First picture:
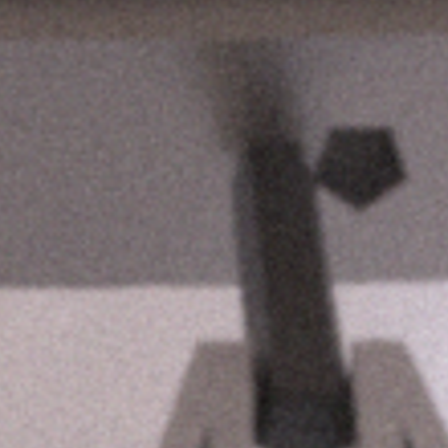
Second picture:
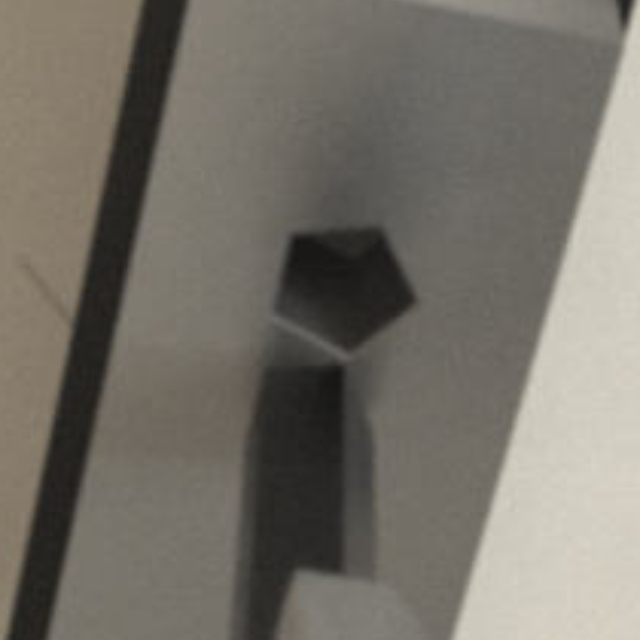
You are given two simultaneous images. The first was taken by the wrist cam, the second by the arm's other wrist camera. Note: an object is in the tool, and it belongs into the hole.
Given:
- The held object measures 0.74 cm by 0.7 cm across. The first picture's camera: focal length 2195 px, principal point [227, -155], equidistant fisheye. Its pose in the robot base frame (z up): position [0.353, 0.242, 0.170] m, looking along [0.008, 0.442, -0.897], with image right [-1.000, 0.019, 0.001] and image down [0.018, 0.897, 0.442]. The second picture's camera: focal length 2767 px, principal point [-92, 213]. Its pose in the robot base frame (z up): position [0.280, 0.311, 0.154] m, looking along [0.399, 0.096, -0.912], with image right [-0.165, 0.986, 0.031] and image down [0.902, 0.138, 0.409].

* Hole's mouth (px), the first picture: [359, 165]
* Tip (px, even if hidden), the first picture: [273, 171]
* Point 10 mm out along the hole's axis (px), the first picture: [366, 213]
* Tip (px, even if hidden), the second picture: [307, 413]
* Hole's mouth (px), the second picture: [341, 288]
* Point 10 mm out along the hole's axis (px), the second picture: [338, 362]
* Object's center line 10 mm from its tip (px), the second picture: [305, 488]
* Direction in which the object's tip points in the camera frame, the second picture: [0.15, -0.34, 0.93]
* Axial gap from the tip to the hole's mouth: 1 mm
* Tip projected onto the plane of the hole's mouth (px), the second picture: [308, 403]
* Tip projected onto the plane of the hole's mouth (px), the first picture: [272, 165]
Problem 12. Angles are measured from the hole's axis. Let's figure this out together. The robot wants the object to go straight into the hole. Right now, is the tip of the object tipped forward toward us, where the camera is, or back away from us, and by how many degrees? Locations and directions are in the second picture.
Back away from us, 2 degrees.
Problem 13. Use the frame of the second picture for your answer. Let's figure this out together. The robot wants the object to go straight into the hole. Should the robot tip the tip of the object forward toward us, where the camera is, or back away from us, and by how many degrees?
Forward toward us, 2 degrees.
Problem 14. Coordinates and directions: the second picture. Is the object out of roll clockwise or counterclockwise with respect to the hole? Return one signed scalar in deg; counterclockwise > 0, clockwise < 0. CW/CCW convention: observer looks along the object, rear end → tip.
-1
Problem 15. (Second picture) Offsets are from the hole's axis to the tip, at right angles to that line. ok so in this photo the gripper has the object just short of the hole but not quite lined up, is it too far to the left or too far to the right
too far to the left
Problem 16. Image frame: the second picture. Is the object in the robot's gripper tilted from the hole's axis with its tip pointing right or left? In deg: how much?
1° left
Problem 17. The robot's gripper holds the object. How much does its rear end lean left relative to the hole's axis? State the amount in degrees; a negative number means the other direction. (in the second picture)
-1
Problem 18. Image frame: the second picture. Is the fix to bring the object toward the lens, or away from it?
Toward the lens, 7 mm.
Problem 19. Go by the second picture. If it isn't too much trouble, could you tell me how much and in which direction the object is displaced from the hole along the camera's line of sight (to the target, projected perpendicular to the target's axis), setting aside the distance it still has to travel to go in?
7 mm away from the camera
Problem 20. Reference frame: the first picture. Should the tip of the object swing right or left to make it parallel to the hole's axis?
Right
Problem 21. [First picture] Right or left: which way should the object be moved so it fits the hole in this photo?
right
